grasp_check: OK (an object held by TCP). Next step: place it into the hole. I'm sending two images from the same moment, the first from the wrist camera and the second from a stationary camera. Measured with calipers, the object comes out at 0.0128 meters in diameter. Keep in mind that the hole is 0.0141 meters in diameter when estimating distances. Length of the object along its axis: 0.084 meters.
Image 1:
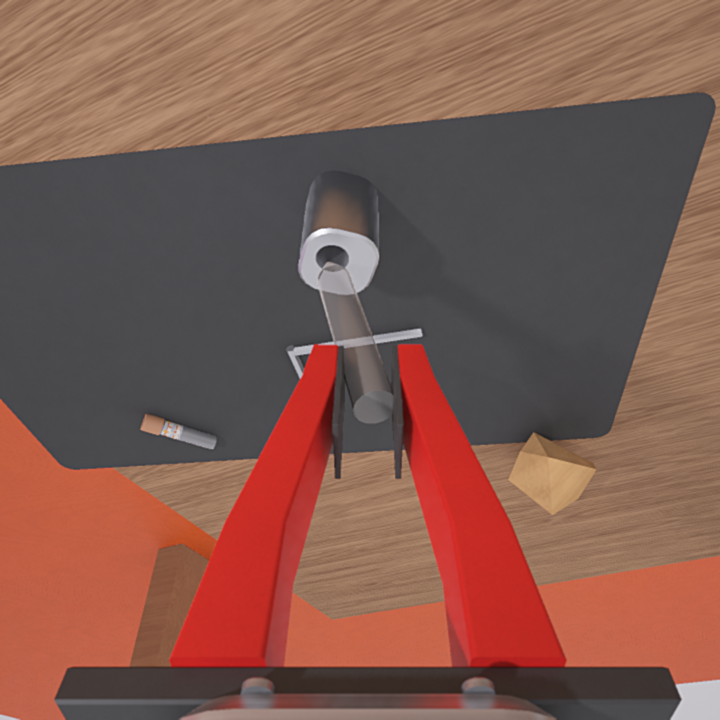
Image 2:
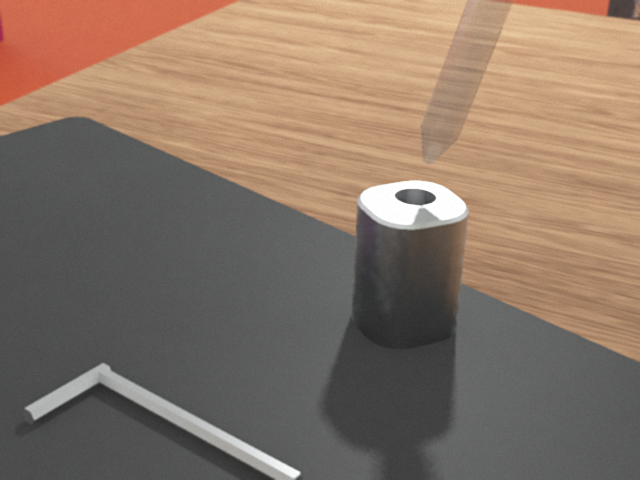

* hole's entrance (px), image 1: (332, 258)
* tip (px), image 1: (329, 265)
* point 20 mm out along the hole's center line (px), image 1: (330, 290)
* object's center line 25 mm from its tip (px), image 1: (340, 298)
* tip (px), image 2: (427, 162)
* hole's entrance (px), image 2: (415, 196)
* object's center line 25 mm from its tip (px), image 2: (454, 93)
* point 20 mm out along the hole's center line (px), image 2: (420, 139)
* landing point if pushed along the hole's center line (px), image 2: (425, 192)
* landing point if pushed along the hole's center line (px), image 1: (330, 248)
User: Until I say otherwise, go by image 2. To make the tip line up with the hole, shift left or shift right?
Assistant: left
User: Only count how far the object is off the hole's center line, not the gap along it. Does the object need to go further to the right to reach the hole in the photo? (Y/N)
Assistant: N
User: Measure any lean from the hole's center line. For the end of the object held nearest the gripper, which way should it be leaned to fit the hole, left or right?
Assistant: left
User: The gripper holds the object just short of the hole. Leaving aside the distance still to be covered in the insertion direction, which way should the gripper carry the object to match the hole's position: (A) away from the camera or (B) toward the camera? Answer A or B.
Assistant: B
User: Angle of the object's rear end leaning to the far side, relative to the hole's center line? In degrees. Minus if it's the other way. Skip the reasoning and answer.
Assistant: -1
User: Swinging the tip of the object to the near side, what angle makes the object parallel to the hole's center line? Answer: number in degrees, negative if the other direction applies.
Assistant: 1
